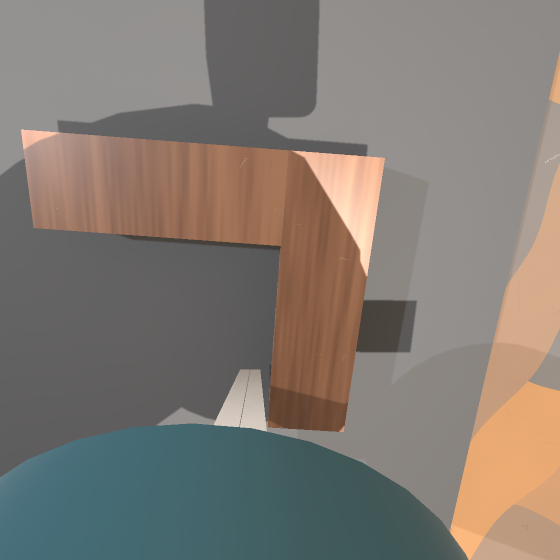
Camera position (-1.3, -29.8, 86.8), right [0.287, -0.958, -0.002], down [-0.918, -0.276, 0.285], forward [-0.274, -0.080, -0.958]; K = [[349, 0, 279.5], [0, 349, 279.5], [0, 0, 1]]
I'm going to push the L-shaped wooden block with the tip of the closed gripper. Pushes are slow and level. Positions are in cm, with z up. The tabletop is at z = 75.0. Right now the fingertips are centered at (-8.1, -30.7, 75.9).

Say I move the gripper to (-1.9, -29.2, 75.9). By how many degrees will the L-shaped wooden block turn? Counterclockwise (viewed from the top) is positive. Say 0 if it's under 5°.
0

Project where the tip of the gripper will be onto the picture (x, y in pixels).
(257, 188)

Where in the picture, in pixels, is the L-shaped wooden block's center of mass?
(253, 251)
